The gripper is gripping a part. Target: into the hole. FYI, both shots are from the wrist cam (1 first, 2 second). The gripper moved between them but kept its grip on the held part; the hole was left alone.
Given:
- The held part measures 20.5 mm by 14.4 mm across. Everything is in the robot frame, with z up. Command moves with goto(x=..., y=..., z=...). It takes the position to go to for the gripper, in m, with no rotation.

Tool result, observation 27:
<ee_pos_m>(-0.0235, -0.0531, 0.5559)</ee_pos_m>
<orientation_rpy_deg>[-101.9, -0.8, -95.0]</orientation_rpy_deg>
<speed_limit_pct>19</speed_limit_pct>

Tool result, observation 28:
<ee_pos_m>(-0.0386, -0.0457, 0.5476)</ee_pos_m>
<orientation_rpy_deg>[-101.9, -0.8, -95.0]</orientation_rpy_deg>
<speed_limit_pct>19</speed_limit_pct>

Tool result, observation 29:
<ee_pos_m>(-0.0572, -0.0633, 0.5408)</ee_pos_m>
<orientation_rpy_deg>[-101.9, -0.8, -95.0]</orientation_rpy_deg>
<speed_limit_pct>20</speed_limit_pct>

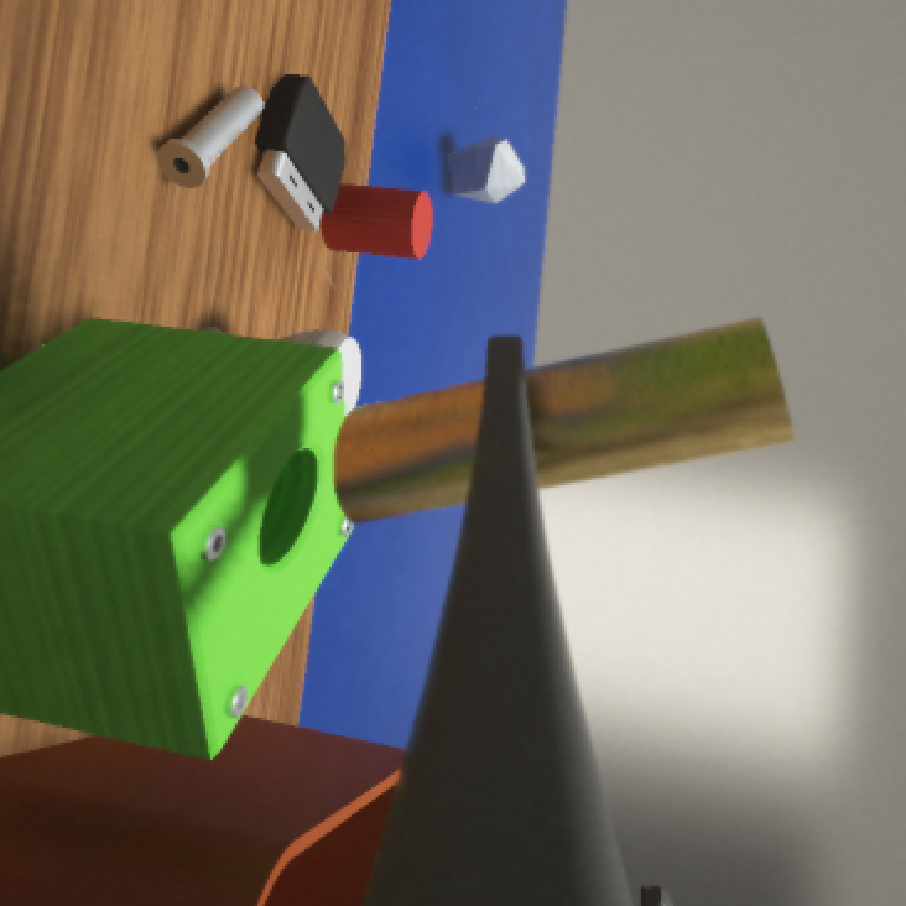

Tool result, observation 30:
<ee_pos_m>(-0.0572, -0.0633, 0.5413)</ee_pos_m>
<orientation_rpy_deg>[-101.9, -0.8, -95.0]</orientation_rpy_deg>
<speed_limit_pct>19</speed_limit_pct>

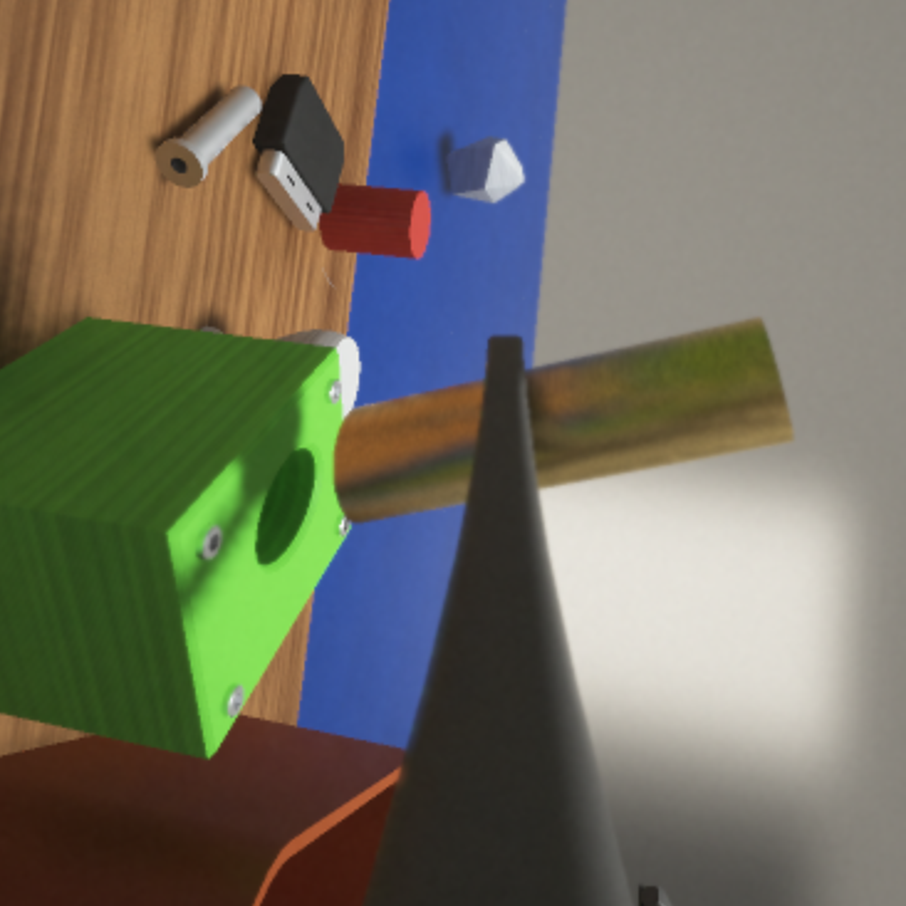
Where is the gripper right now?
(-0.0572, -0.0633, 0.5413)
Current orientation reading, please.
[-101.9, -0.8, -95.0]
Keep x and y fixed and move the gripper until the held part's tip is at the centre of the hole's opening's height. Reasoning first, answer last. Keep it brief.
Now at (-0.0572, -0.0633, 0.5413)
Move by (0.0000, 0.0000, -0.0134)
x: -0.0572 + 0.0000 = -0.0572
y: -0.0633 + 0.0000 = -0.0633
z: 0.5413 - 0.0134 = 0.5279
Answer: goto(x=-0.0572, y=-0.0633, z=0.5279)
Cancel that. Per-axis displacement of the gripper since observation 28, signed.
(-0.0186, -0.0176, -0.0063)
